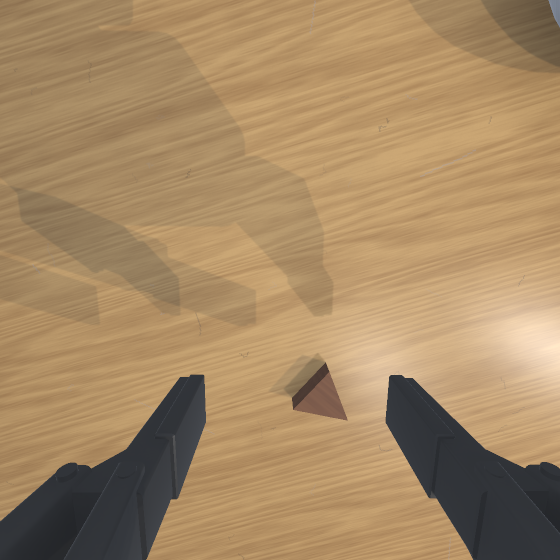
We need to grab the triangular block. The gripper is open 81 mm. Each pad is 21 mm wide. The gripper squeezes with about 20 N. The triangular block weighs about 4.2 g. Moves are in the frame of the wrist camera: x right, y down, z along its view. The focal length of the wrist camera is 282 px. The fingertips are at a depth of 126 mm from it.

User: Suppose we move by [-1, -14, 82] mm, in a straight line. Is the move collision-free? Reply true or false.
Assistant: false

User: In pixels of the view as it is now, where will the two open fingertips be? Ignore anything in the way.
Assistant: [233, 332] and [343, 333]
